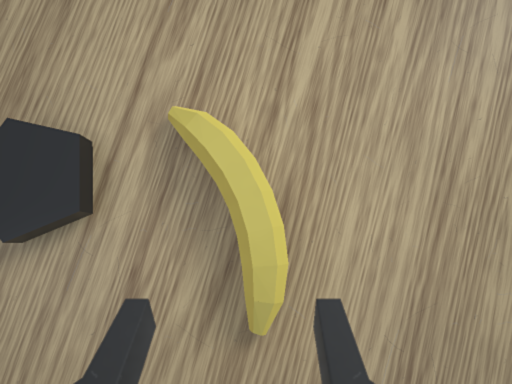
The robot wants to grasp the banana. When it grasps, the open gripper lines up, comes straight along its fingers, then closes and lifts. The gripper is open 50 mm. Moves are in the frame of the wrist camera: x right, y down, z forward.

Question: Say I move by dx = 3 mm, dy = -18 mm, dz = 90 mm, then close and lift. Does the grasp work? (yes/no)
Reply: yes
